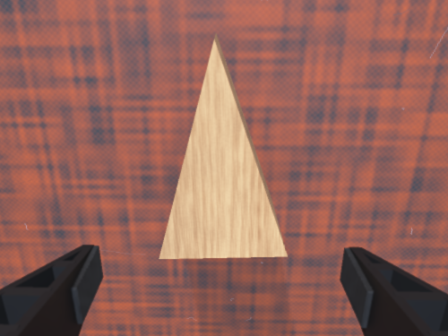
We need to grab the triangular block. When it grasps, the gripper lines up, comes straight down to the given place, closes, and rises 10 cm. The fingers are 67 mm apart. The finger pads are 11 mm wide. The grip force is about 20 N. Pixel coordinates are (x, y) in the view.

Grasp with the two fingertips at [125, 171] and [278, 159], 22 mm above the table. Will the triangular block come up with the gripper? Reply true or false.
true
